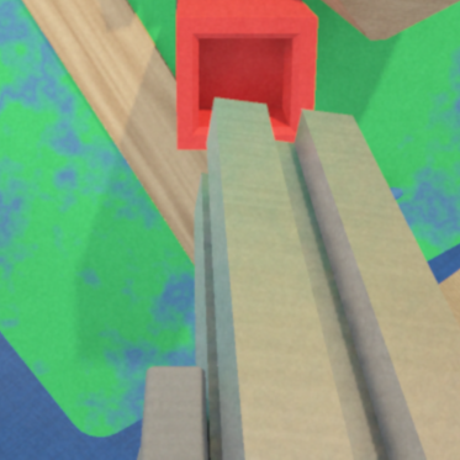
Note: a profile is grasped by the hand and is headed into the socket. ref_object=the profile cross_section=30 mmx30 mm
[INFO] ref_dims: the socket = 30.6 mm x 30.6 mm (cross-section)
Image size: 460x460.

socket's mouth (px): (245, 85)
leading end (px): (270, 166)
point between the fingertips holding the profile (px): (319, 399)
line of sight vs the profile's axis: 35 degrees
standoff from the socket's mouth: 63 mm
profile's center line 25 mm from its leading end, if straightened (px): (288, 228)
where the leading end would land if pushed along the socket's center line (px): (245, 78)
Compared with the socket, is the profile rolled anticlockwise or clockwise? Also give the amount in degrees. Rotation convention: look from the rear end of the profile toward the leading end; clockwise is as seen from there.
clockwise, 8 degrees
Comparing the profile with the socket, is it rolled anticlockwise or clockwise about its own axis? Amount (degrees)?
clockwise, 8 degrees
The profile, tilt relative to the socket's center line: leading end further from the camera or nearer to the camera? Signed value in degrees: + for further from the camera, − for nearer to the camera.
-8
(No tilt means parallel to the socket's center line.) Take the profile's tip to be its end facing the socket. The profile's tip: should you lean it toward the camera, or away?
away
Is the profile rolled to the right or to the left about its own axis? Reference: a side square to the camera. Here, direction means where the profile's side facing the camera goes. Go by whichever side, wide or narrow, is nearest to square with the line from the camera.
right
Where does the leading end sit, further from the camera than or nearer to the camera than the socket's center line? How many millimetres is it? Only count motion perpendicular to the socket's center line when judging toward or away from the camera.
nearer, 2 mm
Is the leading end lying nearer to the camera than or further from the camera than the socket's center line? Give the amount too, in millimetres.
nearer, 2 mm
